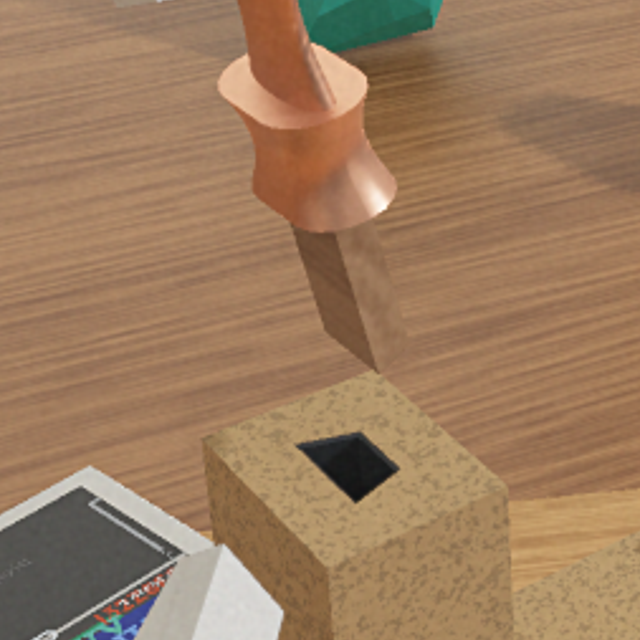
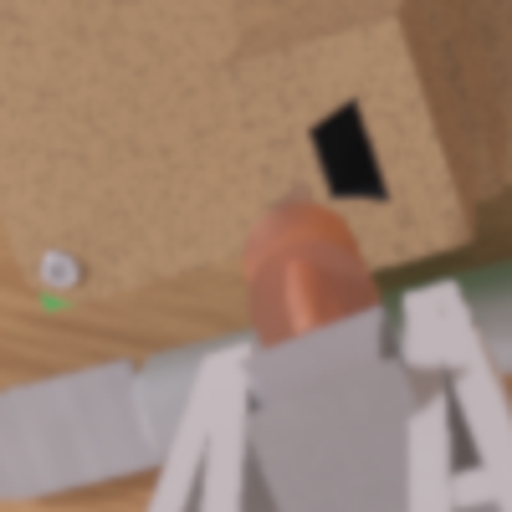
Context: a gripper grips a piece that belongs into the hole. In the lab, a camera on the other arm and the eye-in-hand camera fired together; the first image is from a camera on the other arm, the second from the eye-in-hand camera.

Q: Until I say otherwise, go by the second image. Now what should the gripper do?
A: Swing the piece's rear end 9.1° left and 6.6° farther from the camera, pivoting on its leading end. Shift the piece 0.2 cm right and 0.5 cm closer to the camera. Then slide it straight in.

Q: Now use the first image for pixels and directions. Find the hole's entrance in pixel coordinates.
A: (352, 461)

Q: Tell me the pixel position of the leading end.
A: (372, 342)

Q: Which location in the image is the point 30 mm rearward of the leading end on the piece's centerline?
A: (291, 82)

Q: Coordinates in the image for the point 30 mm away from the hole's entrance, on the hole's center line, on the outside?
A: (330, 185)

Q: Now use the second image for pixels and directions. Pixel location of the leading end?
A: (301, 229)

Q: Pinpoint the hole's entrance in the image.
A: (346, 156)

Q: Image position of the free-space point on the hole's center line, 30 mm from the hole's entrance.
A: (309, 260)

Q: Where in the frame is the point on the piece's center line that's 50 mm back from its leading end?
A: (343, 429)

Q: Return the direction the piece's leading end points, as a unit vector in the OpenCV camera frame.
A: [-0.08, -0.17, 0.98]

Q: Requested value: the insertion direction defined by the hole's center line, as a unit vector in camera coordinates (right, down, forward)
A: [0.10, -0.23, 0.97]

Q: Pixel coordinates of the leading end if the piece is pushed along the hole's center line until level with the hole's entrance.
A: (313, 196)

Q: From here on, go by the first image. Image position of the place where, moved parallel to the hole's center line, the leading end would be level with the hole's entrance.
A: (378, 429)

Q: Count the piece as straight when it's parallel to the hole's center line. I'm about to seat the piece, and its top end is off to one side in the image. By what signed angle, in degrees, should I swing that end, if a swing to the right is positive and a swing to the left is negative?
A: 10.1°

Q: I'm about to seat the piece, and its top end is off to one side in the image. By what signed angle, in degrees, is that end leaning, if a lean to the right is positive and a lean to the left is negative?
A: -10.1°
